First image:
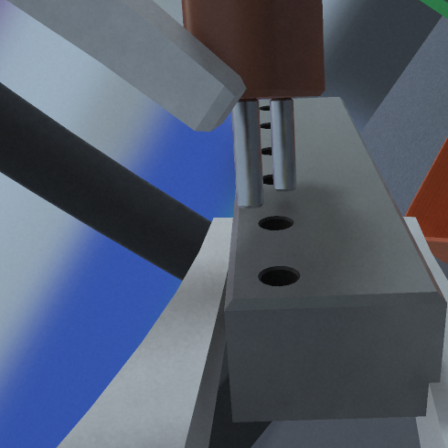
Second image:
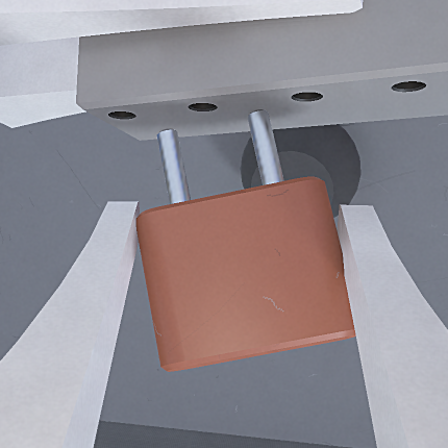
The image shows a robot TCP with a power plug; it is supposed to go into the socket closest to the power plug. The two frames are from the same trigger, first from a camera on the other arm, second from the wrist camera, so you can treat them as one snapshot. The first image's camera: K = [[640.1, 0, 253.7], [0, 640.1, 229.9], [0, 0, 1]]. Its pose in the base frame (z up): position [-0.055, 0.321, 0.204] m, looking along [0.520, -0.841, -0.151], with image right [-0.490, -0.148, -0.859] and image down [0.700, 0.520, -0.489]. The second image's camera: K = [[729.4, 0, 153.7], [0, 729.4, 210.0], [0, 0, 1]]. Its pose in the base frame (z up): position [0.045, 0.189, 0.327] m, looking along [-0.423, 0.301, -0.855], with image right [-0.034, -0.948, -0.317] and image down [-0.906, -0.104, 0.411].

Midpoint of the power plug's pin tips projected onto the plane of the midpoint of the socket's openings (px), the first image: (270, 217)
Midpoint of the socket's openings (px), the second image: (161, 111)
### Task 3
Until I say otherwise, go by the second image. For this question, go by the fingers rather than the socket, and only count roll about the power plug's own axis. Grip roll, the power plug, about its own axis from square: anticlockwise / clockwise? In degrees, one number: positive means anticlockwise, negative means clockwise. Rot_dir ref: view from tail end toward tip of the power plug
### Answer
1
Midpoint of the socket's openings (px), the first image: (277, 247)
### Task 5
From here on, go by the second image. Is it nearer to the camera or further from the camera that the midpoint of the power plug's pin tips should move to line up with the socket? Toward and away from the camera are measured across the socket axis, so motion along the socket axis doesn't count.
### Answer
Further
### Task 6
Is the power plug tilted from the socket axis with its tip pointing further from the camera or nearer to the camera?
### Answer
Further
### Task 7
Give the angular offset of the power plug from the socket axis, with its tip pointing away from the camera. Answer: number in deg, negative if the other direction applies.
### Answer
6
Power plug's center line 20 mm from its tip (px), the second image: (231, 214)
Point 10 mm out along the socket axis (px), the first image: (275, 188)
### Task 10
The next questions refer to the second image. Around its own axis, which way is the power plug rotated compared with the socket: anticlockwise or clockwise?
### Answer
Clockwise
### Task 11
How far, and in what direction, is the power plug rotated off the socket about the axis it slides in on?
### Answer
19 degrees clockwise
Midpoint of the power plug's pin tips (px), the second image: (211, 122)
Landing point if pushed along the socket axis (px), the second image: (212, 104)
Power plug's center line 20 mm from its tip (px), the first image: (263, 80)
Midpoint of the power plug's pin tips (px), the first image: (269, 197)
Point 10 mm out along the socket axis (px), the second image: (159, 156)
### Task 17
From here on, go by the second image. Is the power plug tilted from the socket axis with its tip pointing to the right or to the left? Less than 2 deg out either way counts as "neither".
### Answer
Left
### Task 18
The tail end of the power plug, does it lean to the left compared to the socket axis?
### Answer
No
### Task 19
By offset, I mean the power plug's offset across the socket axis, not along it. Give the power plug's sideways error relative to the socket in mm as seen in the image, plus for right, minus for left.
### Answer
+10.6 mm
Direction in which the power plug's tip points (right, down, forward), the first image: [0.05, 0.98, 0.19]
